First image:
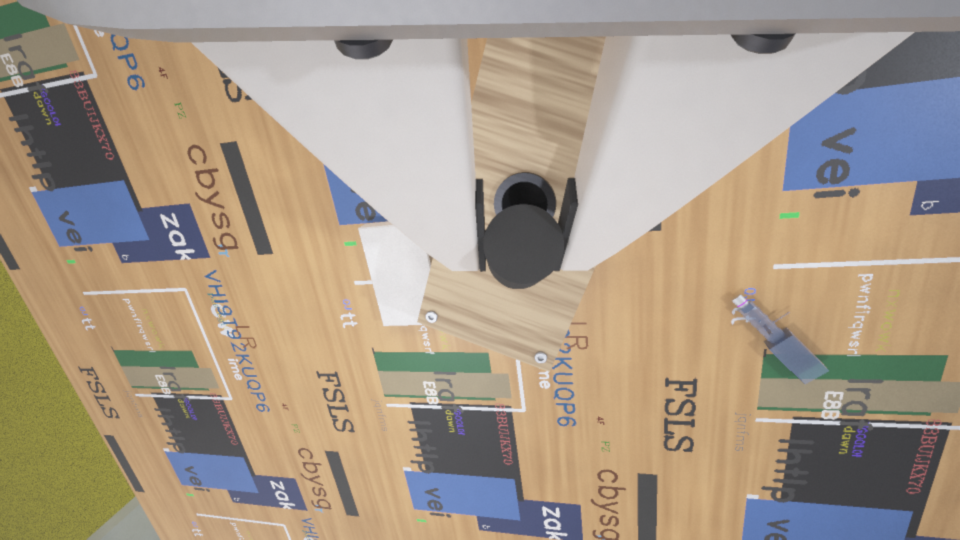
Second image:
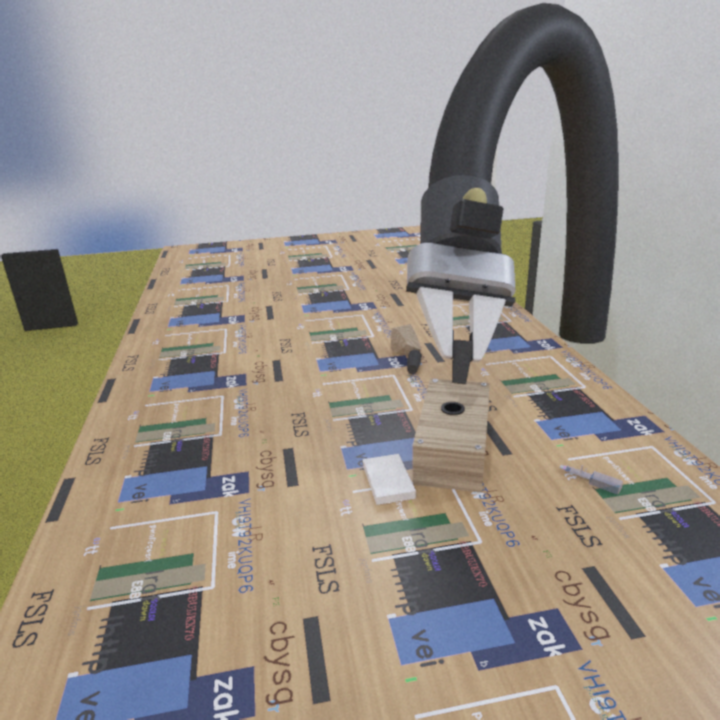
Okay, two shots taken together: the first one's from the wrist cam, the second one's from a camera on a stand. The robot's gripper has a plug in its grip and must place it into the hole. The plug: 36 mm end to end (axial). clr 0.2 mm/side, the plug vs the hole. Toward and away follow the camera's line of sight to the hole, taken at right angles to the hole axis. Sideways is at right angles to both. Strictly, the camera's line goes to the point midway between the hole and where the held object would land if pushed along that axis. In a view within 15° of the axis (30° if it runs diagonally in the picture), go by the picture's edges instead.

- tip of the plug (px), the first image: [515, 267]
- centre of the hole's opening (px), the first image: [524, 204]
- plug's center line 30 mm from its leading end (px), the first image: [521, 249]
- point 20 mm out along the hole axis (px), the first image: [514, 220]
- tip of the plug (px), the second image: [459, 383]
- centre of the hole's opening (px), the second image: [452, 407]
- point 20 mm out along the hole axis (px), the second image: [453, 387]
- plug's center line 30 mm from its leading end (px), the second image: [462, 348]
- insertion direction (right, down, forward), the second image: [0.04, 0.90, 0.44]
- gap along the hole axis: 2.99 cm
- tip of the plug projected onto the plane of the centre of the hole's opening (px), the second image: [457, 413]
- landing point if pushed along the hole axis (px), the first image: [529, 236]
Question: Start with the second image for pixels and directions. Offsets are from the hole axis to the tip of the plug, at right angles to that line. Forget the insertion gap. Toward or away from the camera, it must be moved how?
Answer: Away from the camera
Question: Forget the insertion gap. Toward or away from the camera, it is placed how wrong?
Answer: Too much toward the camera
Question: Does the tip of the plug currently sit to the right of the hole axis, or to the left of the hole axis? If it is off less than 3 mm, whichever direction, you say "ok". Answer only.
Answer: right
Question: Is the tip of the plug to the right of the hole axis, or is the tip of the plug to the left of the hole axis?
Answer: right
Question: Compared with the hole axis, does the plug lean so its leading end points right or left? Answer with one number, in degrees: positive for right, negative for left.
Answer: -4
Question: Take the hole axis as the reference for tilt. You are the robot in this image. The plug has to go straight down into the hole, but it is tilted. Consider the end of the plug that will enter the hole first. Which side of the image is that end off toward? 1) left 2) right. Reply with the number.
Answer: 1
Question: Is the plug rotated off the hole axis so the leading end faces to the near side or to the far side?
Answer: near side
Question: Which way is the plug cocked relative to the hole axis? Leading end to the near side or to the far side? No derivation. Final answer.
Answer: near side
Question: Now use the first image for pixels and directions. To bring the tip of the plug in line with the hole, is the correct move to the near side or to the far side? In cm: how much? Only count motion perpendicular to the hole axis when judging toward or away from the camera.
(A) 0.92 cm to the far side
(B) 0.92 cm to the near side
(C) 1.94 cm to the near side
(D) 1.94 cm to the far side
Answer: B
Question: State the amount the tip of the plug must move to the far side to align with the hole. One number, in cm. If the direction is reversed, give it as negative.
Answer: -0.92
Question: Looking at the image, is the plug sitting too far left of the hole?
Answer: No
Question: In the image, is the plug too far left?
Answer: No
